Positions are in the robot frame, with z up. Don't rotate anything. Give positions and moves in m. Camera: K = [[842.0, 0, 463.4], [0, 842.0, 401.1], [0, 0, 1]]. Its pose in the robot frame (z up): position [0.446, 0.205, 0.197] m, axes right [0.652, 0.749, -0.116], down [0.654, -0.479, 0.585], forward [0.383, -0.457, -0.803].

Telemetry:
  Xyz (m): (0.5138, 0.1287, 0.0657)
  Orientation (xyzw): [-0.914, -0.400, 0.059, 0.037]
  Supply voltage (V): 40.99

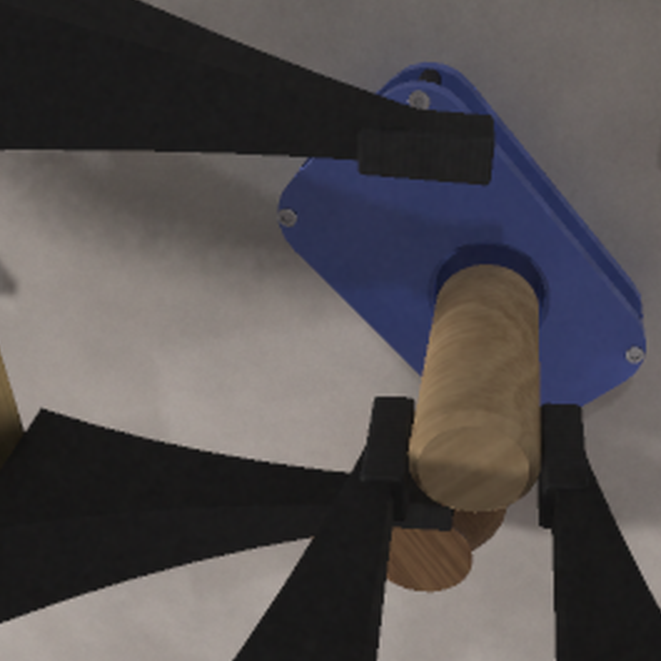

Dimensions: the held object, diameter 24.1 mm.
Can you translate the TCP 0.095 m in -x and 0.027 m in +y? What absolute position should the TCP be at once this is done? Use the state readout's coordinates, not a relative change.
(0.4188, 0.1557, 0.0657)
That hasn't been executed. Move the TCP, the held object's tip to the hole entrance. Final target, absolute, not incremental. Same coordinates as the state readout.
(0.5136, 0.1287, 0.0618)
